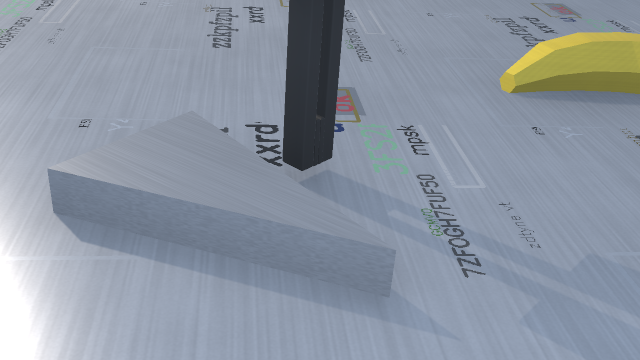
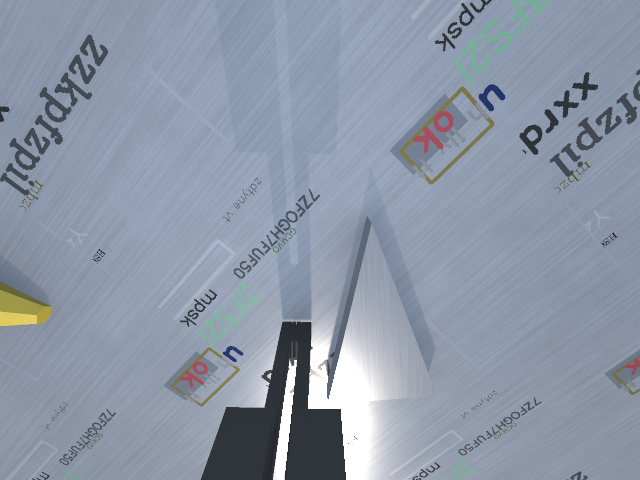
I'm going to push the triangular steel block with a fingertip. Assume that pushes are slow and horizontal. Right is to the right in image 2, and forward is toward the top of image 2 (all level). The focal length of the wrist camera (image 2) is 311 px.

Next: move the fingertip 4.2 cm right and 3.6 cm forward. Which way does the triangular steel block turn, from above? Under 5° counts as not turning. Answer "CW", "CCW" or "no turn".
CW

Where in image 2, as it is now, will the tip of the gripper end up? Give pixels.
(382, 265)

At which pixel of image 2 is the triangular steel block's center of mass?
(376, 339)
